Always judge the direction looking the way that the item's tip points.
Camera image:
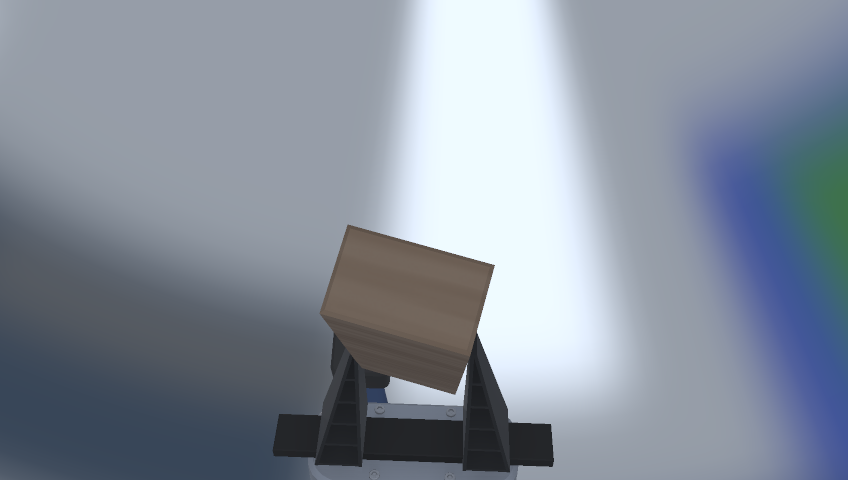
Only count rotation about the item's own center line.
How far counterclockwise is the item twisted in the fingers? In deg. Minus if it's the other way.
14
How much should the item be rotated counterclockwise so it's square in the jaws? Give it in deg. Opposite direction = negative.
-14
